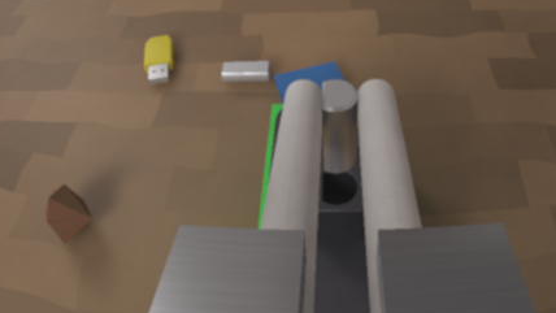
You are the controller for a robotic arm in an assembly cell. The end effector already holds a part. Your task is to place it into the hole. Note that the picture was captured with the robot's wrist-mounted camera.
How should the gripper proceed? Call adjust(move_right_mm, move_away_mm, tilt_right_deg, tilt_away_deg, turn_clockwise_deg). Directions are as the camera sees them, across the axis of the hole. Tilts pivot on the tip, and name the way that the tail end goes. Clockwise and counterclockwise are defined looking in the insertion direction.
adjust(-0.1, 0.1, 0, 0, 0)
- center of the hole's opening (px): [336, 186]
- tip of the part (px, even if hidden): [336, 158]
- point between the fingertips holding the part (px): [340, 102]
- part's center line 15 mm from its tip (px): [335, 125]
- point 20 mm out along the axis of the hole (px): [335, 146]

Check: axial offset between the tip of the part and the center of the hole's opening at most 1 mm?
no
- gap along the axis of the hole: 0.0144 m
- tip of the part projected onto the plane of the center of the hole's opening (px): [336, 186]
